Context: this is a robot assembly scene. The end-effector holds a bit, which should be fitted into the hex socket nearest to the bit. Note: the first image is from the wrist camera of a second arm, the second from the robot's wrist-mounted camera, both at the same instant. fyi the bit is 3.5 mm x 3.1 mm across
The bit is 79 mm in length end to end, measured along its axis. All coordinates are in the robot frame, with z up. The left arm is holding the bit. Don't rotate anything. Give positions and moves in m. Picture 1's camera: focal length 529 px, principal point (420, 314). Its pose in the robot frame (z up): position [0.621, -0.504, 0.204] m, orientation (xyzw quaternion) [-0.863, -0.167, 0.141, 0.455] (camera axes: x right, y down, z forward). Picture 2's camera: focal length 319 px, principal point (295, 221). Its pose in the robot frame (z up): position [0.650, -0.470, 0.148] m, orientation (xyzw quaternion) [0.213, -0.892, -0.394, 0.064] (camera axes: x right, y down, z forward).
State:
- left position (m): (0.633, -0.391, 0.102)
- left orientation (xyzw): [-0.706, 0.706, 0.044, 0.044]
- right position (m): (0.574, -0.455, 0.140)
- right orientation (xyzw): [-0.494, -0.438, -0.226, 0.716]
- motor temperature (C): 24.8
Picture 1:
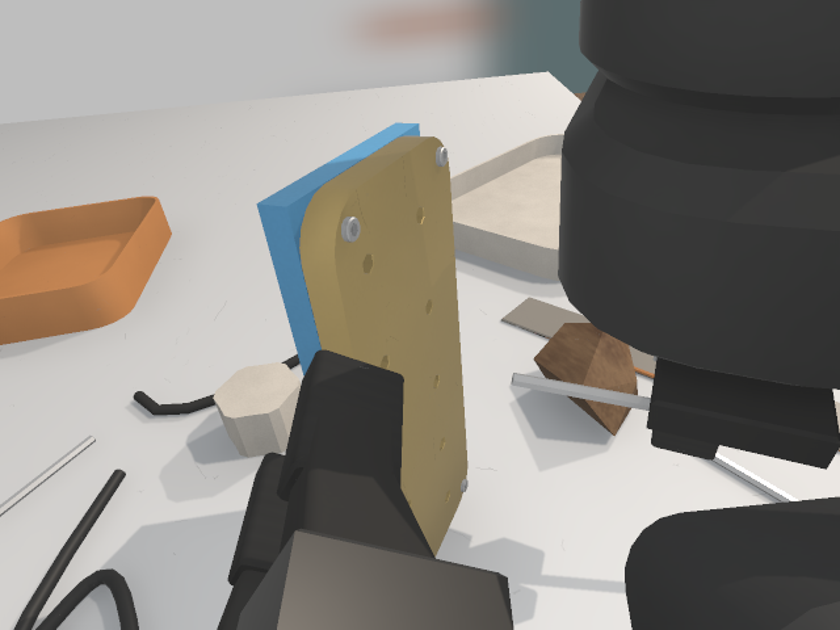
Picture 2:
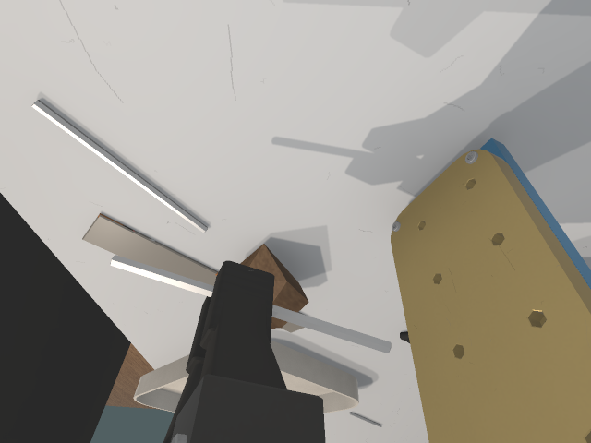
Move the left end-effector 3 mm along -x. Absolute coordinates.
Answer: (0.630, -0.391, 0.102)
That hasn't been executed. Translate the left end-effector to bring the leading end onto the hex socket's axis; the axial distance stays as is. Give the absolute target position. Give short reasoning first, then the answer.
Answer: Now at (0.633, -0.391, 0.102)
Move by (0.000, -0.006, -0.001)
x: 0.633 + 0.000 = 0.633
y: -0.391 - 0.006 = -0.397
z: 0.102 - 0.001 = 0.101
Answer: (0.633, -0.397, 0.101)
